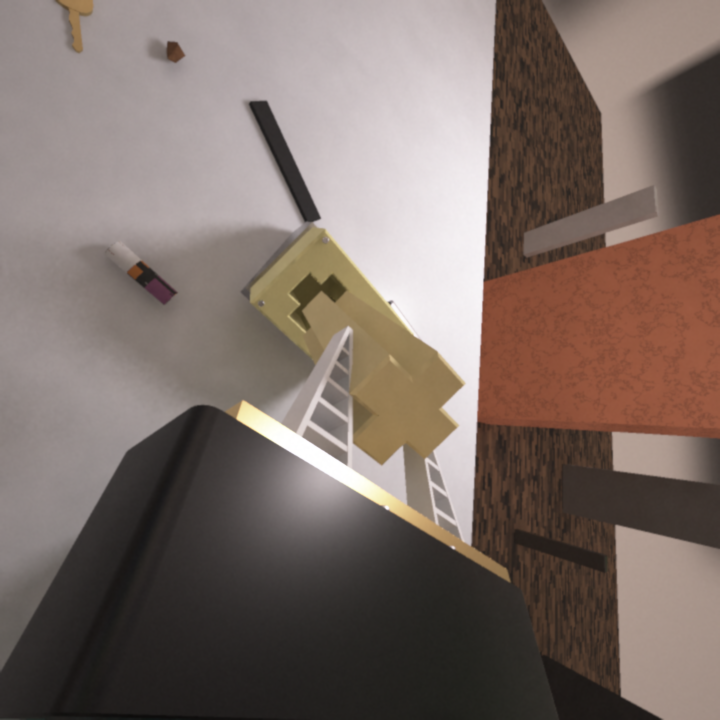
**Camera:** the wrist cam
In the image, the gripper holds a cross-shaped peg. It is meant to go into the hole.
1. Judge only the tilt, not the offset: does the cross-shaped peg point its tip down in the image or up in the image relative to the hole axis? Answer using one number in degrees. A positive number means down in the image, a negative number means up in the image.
1
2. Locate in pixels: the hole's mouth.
(320, 305)
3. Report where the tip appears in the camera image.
(333, 322)
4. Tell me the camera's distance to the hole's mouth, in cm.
26.8 cm
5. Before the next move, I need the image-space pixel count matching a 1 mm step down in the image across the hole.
1.3
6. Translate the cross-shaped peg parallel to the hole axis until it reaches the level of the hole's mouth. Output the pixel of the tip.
(323, 309)
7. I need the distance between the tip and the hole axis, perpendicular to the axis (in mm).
4.3
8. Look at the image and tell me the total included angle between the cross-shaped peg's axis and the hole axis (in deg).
1
